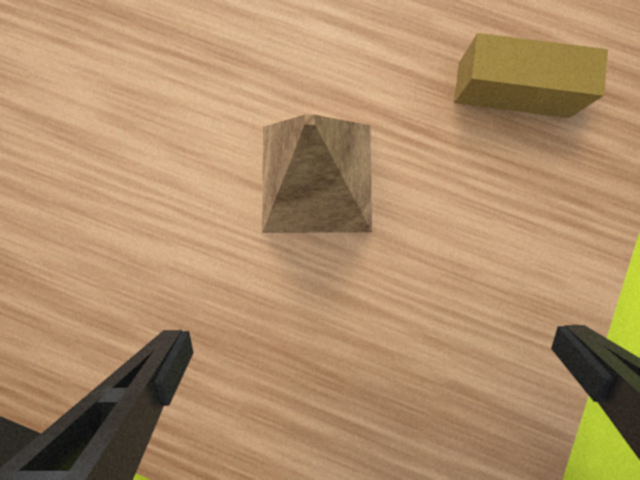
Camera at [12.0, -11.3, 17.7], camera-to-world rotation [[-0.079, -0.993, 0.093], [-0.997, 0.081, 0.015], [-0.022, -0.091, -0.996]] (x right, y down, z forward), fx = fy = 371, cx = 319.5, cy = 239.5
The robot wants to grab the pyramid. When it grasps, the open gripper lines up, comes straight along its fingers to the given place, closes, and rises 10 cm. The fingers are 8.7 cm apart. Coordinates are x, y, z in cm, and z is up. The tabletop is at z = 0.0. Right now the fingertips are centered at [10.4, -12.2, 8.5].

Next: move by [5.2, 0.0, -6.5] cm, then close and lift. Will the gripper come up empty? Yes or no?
No

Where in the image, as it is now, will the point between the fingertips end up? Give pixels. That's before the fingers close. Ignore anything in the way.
[343, 190]

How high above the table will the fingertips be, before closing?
2.0 cm
